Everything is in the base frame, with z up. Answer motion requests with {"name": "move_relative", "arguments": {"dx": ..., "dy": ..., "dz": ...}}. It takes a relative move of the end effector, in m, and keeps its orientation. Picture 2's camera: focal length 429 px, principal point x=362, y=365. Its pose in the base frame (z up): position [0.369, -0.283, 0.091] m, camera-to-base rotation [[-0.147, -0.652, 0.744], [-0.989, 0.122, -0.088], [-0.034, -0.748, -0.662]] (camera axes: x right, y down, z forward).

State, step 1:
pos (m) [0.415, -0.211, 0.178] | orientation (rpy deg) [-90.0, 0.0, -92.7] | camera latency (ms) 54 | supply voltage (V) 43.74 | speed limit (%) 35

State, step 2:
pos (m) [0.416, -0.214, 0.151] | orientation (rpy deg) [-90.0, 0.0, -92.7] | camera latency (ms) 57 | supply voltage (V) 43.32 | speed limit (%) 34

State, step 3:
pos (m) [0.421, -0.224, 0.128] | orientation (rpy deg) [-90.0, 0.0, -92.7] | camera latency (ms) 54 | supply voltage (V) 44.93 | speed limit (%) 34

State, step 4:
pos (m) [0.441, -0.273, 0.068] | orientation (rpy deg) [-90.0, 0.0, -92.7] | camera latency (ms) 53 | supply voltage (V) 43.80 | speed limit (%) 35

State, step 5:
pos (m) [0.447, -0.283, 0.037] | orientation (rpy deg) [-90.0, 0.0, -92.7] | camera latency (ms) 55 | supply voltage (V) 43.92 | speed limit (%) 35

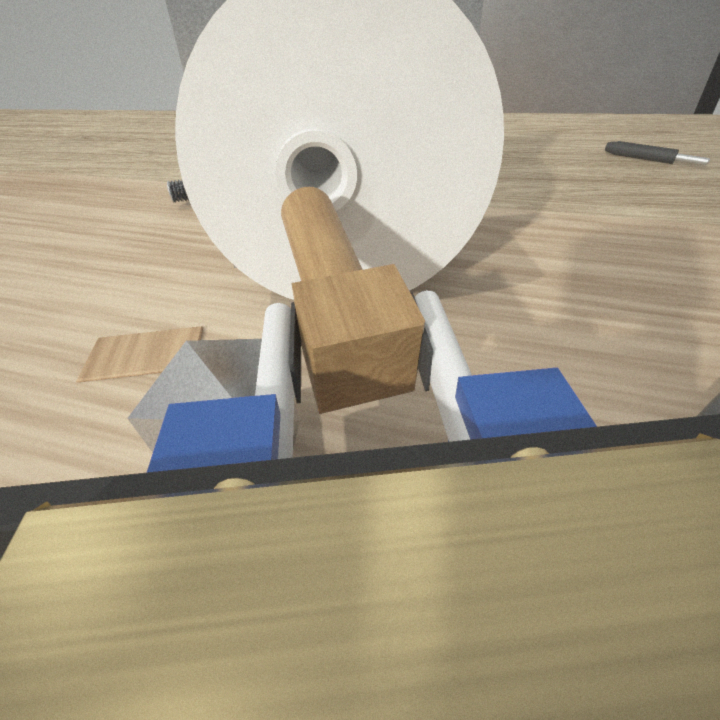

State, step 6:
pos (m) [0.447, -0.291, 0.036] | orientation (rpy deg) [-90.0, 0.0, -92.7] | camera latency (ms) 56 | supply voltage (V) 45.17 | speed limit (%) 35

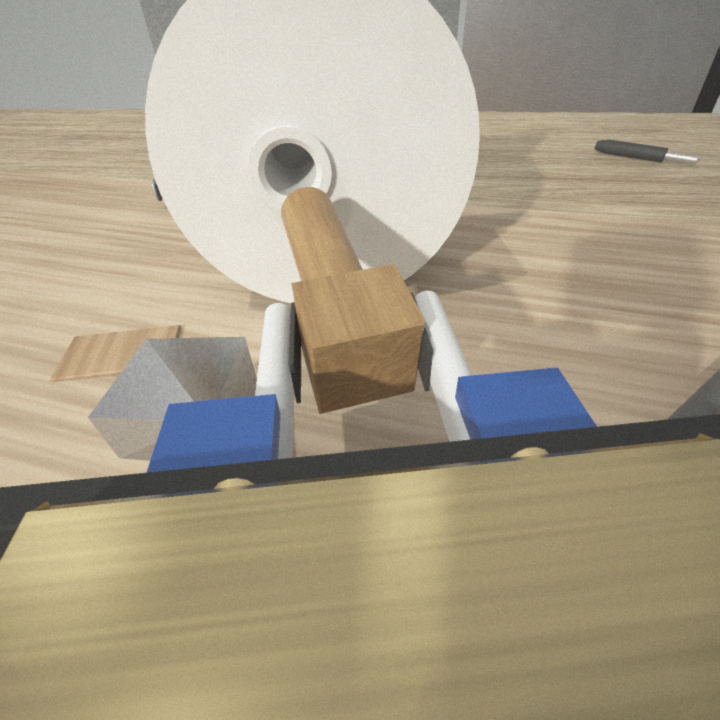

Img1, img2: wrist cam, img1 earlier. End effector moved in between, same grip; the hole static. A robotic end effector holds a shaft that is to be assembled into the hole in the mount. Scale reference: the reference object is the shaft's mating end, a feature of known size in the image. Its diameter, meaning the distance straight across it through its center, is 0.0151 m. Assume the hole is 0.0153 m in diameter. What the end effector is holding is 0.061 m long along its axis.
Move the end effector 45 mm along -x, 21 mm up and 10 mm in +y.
{"name": "move_relative", "arguments": {"dx": -0.045, "dy": 0.010, "dz": 0.021}}

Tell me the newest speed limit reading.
35%
